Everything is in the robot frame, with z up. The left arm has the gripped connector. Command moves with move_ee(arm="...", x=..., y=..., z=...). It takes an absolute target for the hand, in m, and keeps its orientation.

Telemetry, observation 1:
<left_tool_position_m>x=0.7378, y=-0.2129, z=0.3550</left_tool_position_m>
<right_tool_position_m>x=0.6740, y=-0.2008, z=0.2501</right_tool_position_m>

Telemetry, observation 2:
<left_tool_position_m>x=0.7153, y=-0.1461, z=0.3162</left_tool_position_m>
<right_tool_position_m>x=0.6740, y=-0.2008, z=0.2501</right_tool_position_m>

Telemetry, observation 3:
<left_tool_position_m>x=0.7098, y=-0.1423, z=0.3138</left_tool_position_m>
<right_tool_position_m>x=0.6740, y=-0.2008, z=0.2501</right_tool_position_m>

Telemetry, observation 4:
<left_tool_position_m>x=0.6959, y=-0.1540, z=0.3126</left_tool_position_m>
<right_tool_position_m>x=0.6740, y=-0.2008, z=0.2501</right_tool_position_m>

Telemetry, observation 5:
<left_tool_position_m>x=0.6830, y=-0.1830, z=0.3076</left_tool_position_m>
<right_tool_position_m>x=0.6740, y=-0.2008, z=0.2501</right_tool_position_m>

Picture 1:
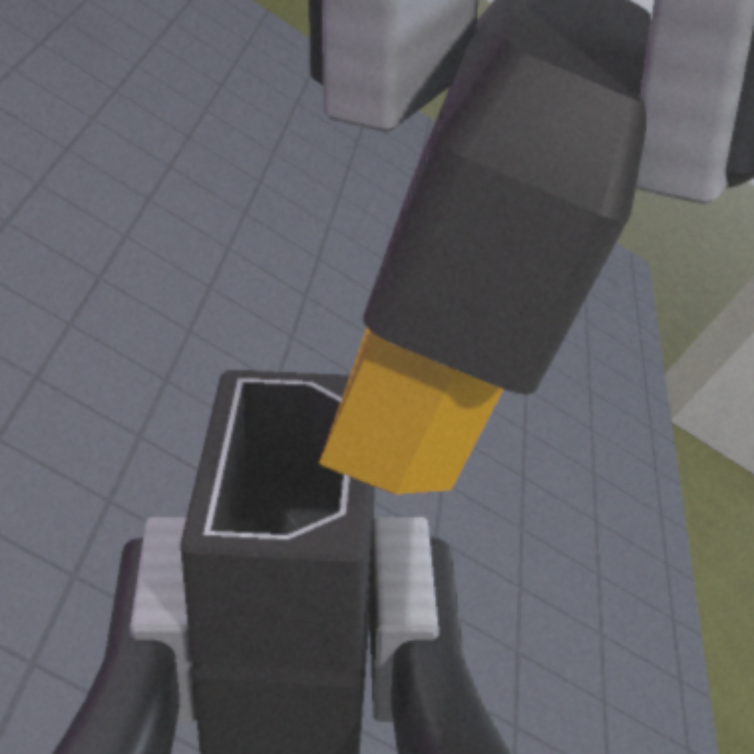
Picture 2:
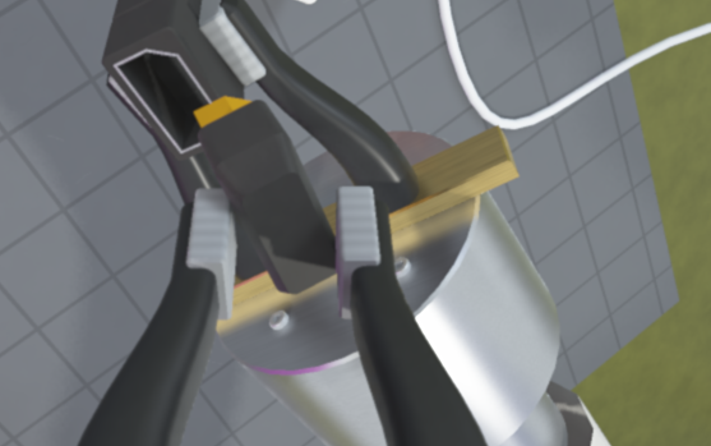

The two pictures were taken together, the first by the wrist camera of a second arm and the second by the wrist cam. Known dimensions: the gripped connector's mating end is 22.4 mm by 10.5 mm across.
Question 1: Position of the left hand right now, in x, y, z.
x=0.6830, y=-0.1830, z=0.3076
